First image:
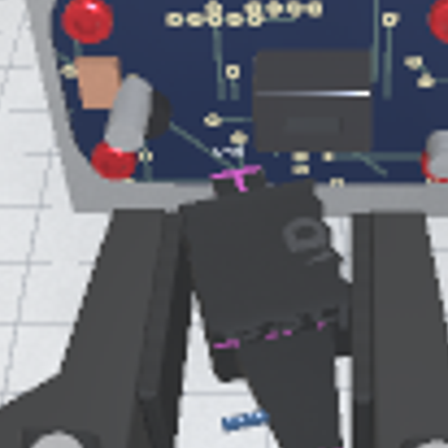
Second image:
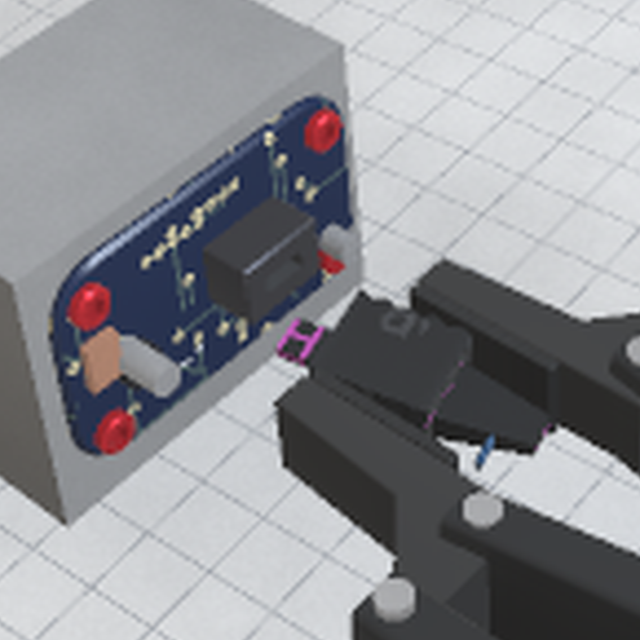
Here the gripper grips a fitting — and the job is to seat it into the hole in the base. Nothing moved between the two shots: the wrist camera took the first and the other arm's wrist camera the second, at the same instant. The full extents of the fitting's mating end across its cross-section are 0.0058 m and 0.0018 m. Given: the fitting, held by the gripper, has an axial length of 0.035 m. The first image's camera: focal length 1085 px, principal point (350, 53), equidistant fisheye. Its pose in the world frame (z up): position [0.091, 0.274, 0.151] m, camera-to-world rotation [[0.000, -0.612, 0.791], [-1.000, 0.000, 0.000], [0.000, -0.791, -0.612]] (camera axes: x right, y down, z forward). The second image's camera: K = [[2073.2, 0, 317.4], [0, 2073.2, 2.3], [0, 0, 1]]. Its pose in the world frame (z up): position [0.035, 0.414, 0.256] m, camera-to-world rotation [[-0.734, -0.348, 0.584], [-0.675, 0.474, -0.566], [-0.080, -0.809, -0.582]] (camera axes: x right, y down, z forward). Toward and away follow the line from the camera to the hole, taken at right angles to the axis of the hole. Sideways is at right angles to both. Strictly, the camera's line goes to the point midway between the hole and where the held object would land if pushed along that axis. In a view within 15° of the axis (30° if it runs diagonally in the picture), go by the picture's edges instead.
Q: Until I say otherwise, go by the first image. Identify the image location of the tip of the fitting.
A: (236, 174)
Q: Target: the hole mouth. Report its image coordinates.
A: (312, 124)
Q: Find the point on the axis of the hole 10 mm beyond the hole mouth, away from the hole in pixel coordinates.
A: (310, 185)
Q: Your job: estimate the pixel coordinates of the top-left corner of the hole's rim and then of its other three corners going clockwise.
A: (283, 116), (341, 116), (341, 133), (284, 132)
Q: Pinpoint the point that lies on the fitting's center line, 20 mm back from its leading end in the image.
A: (278, 324)
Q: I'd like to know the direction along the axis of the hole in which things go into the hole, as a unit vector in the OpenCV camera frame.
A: [0.00, -0.61, 0.79]
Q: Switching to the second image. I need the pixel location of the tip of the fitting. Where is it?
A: (286, 336)
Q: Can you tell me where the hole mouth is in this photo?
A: (284, 272)
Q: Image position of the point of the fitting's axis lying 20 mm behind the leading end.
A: (429, 392)
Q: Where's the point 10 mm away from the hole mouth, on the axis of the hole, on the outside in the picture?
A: (340, 305)
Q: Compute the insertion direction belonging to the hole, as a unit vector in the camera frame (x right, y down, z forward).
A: [-0.73, -0.35, 0.58]
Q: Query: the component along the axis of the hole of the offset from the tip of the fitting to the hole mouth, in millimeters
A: 8.0
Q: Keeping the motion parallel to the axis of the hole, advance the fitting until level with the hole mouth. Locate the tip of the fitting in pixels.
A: (241, 308)
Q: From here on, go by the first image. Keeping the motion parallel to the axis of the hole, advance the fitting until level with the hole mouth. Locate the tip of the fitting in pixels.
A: (242, 126)
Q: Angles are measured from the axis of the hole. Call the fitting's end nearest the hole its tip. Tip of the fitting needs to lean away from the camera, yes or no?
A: Yes
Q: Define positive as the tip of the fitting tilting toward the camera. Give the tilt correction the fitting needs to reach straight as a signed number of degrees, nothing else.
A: -4.8
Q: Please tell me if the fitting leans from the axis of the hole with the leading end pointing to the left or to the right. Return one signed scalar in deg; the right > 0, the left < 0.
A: -16.2
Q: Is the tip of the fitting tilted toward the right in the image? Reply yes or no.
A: no
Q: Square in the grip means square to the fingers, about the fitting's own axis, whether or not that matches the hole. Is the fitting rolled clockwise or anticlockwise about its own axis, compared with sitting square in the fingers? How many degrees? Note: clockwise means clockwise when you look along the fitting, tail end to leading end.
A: 0.9° clockwise
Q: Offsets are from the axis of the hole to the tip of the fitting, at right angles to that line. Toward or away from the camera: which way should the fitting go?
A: Toward the camera
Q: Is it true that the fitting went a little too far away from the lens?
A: Yes
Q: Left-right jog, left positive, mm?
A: -8.1 mm
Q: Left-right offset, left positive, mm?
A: 8.1 mm
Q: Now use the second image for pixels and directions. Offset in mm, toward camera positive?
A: 4.4 mm
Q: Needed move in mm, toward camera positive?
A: -4.4 mm
